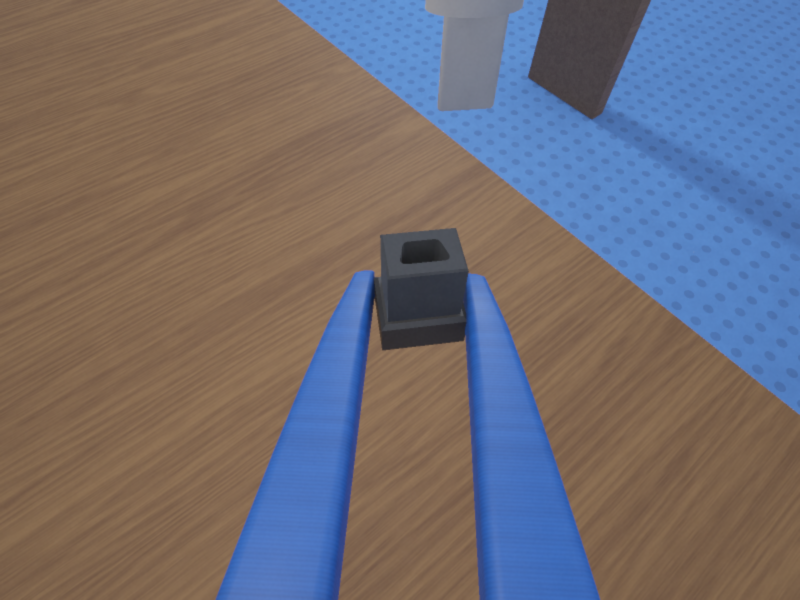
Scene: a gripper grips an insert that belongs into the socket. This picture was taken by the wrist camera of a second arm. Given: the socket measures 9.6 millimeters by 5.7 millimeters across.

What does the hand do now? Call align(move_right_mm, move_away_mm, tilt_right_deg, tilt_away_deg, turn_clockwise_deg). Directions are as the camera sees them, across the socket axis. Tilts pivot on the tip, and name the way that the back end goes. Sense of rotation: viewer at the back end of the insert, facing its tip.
align(-4.0, -5.3, 1, -1, -2)
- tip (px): (462, 101)
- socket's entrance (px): (423, 251)
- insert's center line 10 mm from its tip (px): (470, 33)
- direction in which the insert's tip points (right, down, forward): [-0.01, 0.61, 0.80]
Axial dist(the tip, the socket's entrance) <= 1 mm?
no
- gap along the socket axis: 28.3 mm
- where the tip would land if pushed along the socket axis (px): (446, 233)
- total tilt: 0.9°
